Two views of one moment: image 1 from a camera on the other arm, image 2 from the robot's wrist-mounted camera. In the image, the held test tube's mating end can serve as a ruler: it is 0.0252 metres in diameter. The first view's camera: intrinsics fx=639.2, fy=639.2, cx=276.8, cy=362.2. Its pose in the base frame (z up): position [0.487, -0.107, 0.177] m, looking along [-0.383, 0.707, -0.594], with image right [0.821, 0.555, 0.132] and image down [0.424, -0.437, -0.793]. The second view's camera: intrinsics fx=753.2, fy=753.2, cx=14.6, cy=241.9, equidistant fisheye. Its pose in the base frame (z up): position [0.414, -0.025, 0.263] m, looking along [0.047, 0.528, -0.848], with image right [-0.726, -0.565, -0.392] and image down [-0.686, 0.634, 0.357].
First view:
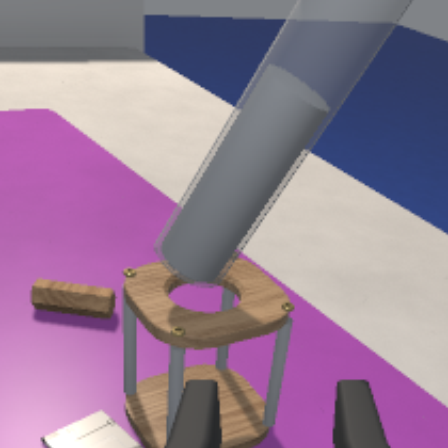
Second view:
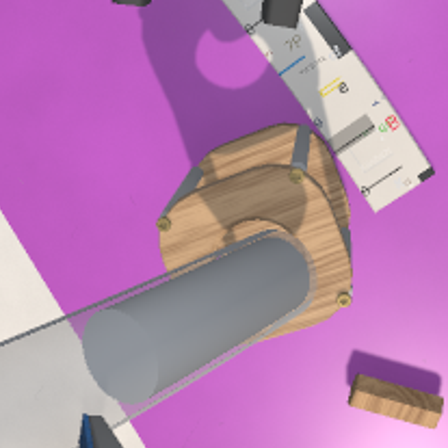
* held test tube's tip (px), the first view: (187, 264)
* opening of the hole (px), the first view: (205, 289)
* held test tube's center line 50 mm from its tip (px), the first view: (266, 139)
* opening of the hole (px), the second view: (257, 264)
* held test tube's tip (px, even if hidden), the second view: (278, 273)
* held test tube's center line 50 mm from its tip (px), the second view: (169, 331)
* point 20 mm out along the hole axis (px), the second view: (250, 292)
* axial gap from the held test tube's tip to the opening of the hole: 11.1 mm
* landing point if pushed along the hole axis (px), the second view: (281, 258)
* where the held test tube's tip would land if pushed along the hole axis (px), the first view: (185, 292)
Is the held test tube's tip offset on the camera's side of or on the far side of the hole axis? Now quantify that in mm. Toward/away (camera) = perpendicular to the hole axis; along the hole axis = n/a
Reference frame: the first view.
camera's side, 3.0 mm
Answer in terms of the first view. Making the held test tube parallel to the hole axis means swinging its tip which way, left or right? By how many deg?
right, 25 degrees
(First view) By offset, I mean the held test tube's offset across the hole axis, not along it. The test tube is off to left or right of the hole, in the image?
Left
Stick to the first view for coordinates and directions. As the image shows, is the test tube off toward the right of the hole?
No
